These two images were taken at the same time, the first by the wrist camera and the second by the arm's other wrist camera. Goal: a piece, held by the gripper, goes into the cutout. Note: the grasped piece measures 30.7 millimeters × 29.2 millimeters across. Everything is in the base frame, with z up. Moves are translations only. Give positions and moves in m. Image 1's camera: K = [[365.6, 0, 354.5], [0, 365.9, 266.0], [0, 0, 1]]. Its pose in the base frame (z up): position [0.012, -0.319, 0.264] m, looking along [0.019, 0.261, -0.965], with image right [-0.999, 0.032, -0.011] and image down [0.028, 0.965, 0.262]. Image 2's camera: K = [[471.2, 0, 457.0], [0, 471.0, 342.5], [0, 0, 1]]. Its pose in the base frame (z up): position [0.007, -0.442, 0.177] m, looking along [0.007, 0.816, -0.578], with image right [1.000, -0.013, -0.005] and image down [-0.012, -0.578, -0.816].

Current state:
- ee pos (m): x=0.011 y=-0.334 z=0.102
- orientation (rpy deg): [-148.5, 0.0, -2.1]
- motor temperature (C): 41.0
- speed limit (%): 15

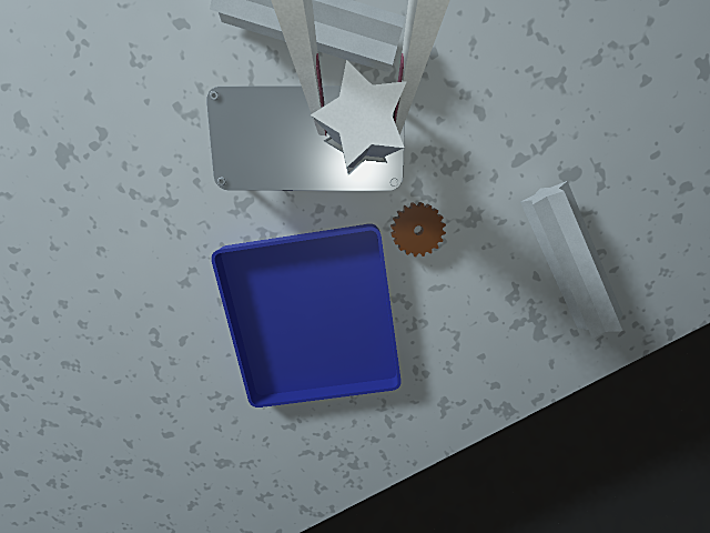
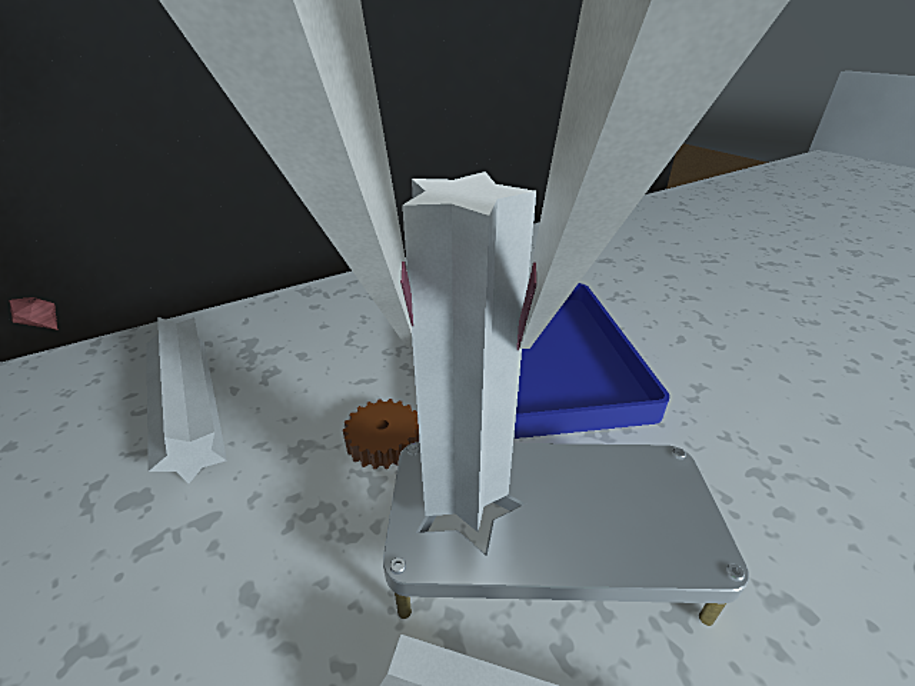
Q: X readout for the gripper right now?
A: 0.011

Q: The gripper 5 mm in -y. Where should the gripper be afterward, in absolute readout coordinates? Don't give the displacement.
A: x=0.011 y=-0.339 z=0.102

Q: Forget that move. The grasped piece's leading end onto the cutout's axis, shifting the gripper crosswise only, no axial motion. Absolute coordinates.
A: x=0.012 y=-0.334 z=0.102
